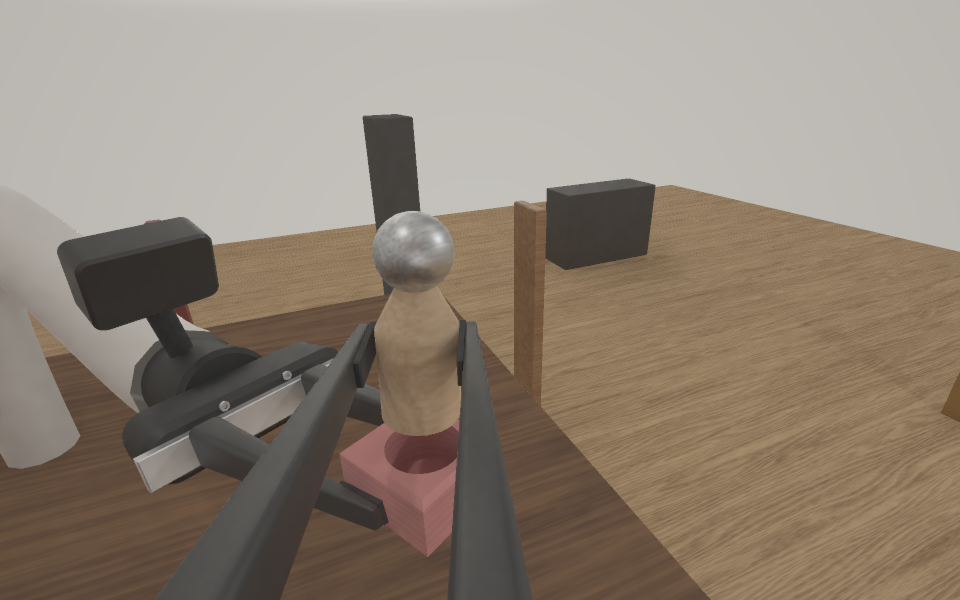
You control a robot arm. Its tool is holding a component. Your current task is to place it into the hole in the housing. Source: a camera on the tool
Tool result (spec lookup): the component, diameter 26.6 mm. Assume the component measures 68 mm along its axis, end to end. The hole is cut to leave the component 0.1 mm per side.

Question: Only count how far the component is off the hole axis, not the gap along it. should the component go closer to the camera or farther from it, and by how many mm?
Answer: closer to the camera, 2.0 mm
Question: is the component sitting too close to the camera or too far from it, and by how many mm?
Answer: too far from the camera, 2.0 mm
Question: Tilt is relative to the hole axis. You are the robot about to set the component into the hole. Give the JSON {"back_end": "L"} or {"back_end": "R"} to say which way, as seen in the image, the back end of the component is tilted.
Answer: {"back_end": "R"}
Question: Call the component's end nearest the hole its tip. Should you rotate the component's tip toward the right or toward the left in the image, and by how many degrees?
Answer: Toward the right, 2°
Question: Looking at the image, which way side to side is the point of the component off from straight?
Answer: Left
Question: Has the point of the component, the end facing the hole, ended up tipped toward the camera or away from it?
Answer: Toward the camera
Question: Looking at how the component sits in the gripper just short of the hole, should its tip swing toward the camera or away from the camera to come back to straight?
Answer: Its tip should swing 2° away from the camera.
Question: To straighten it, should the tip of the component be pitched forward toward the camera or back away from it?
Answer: The tip should be pitched back away from the camera.
